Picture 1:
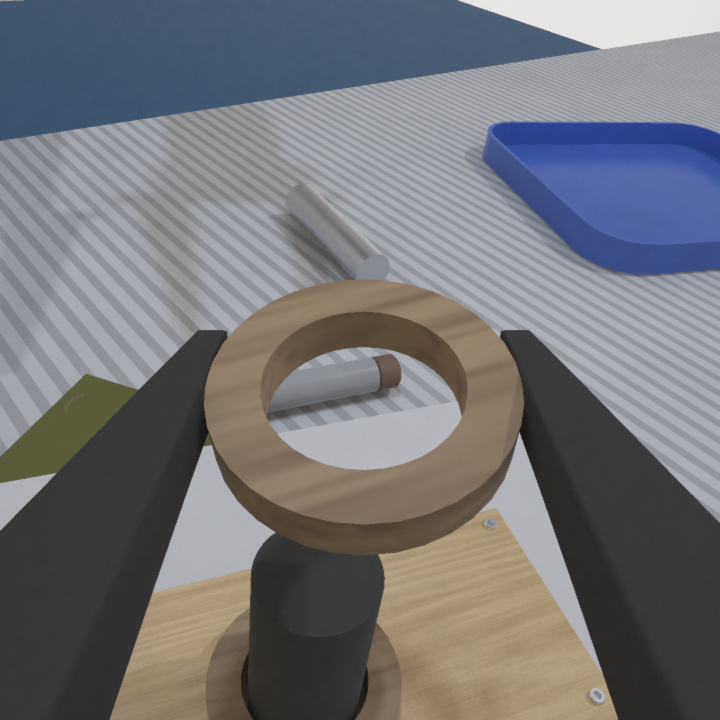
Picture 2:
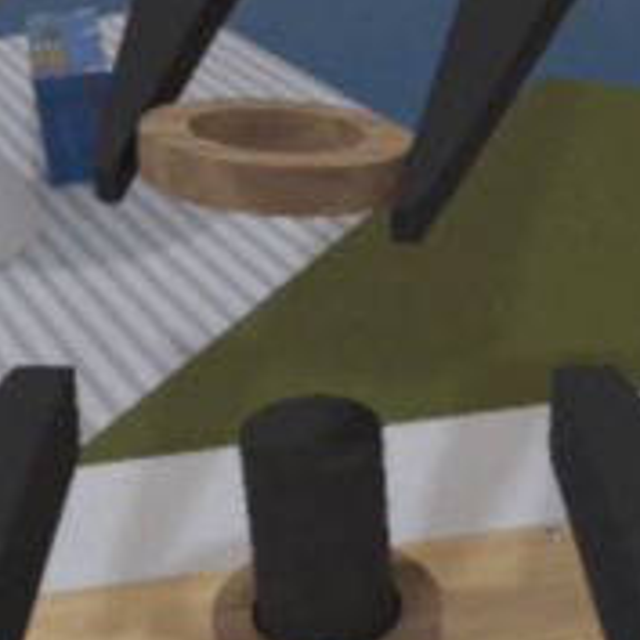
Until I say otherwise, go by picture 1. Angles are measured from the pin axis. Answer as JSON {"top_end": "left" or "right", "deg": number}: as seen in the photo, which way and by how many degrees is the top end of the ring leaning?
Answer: {"top_end": "left", "deg": 5.8}

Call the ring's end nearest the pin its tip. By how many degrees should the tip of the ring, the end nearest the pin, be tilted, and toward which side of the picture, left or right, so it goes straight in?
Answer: 5.8° to the left

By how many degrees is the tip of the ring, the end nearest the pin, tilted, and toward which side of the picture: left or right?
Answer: 5.8° to the right

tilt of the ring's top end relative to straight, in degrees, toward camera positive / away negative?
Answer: +9.1°

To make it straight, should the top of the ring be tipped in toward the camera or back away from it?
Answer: It should be tipped 9.1 degrees back away from the camera.

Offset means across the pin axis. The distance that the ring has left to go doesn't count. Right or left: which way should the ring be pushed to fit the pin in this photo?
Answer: It should be pushed to the left.

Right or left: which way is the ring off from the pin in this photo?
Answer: It's off to the right.

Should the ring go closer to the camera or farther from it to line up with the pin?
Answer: Farther

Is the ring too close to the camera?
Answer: Yes.

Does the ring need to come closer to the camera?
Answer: No.
